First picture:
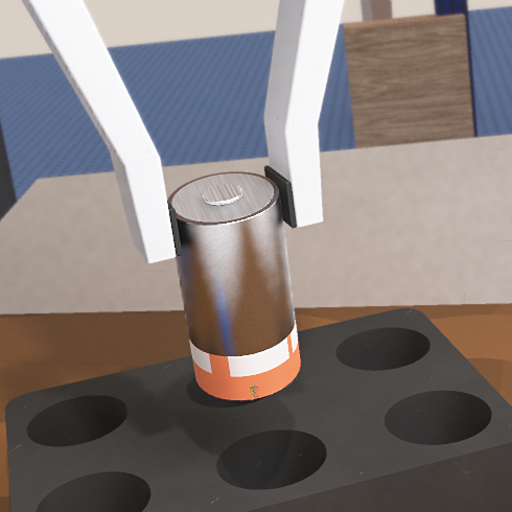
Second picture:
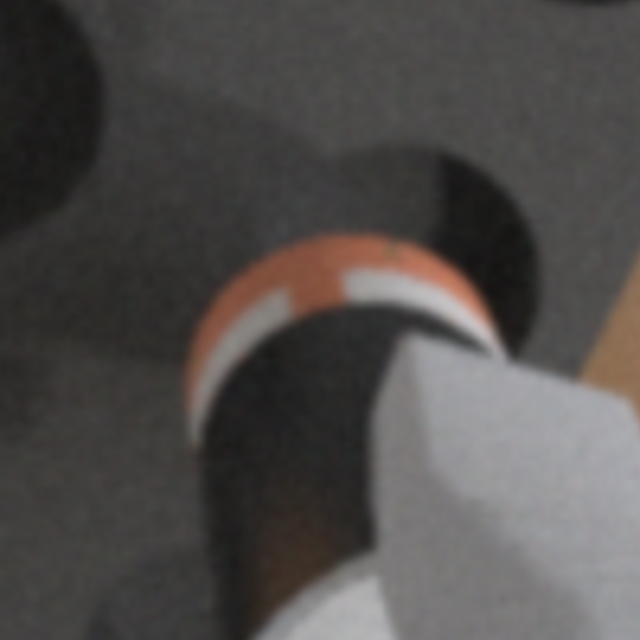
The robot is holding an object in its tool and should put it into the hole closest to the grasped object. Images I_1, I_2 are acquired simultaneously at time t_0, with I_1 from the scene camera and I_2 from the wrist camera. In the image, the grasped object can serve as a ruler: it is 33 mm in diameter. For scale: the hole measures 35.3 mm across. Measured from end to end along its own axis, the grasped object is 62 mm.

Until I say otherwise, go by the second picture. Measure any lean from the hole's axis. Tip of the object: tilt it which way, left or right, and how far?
7.5° to the right

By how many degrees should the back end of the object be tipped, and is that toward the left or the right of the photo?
7.5°, toward the left.

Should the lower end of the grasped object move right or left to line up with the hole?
Right

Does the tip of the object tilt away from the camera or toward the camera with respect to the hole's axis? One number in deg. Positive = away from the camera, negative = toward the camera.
-4.6

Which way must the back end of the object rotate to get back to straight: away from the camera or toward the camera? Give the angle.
Toward the camera, 4.6°

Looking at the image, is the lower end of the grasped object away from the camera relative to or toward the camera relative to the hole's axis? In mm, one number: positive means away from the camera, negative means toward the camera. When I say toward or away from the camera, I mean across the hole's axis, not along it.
-0.1
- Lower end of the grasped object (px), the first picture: (248, 368)
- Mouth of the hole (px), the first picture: (271, 458)
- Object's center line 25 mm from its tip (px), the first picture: (238, 301)
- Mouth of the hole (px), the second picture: (395, 284)
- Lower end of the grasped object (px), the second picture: (343, 378)
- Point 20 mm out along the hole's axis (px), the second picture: (397, 344)
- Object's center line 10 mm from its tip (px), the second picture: (354, 422)
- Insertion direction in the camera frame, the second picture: [-0.01, -0.26, 0.96]
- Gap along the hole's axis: 29.8 mm
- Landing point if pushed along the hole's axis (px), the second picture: (346, 283)
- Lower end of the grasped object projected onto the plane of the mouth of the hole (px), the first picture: (260, 452)

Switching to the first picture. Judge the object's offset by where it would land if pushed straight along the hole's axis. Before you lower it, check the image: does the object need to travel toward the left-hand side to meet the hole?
No

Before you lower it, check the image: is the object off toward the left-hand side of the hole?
Yes

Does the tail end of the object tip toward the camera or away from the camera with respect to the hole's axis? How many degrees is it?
Toward, 8.7°

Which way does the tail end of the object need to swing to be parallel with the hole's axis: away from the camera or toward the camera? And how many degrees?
Away, 8.7°
